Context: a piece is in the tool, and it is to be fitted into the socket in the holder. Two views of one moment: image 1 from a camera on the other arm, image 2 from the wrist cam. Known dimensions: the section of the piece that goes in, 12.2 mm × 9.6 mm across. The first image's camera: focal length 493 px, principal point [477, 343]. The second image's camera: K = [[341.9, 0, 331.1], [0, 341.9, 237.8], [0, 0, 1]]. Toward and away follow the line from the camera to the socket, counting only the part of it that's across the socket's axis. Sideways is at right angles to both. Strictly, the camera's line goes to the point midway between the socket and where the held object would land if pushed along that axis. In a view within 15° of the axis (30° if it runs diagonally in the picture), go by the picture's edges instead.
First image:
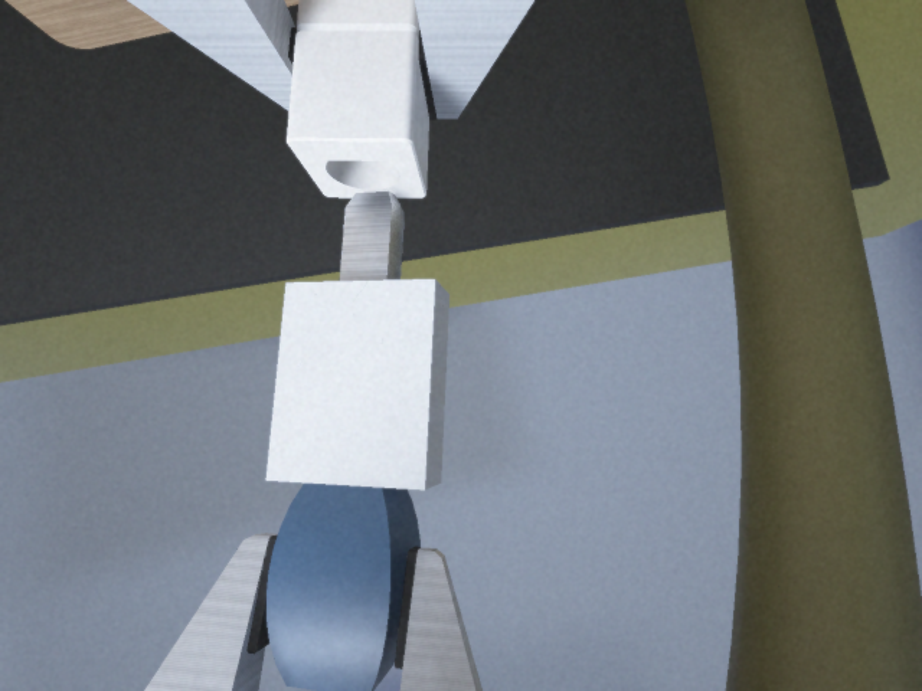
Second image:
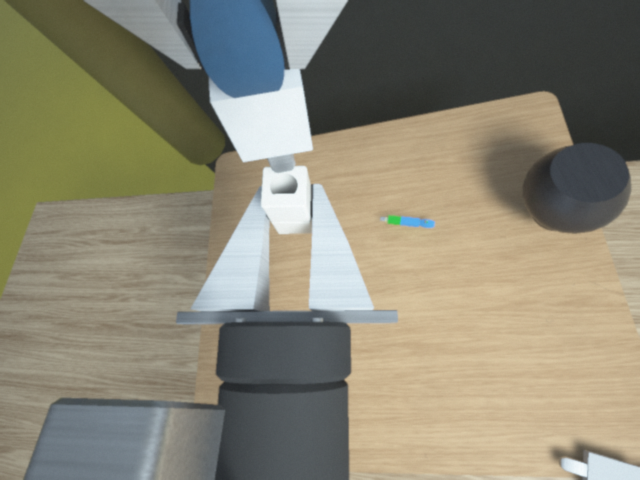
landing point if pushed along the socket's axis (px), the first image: [376, 196]
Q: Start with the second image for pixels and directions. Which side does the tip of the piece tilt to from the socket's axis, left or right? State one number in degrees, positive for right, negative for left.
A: -1
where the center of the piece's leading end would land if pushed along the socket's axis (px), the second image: [284, 167]
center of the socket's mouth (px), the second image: [283, 186]
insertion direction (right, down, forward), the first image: [0.02, -0.99, 0.16]
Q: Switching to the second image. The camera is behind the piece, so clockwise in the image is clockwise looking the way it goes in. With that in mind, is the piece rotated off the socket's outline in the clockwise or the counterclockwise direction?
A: It's rotated off in the counterclockwise direction.
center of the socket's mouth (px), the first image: [363, 172]
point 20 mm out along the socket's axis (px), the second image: [275, 165]
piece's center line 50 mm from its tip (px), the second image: [260, 98]
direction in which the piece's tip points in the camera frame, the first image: [0.03, -0.99, 0.17]
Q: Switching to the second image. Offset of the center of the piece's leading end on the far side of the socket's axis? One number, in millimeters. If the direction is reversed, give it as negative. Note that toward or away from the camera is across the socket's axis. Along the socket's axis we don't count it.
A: +9.4
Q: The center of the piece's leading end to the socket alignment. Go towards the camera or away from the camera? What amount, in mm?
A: towards, 9.4 mm
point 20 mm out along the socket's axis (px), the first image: [357, 273]
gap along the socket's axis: 0.2 mm
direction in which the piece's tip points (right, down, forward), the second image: [0.04, 0.31, 0.95]
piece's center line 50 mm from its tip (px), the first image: [359, 437]
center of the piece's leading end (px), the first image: [376, 197]
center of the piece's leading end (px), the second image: [284, 167]
